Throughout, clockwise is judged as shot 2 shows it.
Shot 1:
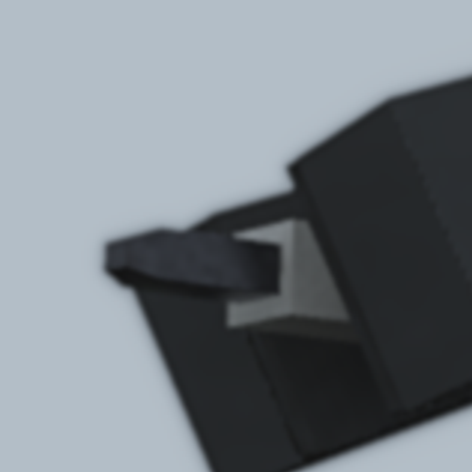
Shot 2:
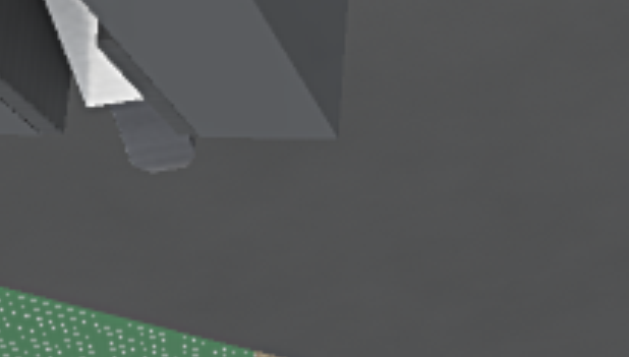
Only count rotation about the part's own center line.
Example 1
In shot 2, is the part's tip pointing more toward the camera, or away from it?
Away
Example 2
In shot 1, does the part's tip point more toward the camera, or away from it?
Toward
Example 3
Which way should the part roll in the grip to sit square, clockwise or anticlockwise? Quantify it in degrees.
Clockwise, 12°
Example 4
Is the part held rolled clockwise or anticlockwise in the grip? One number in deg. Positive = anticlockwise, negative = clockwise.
12
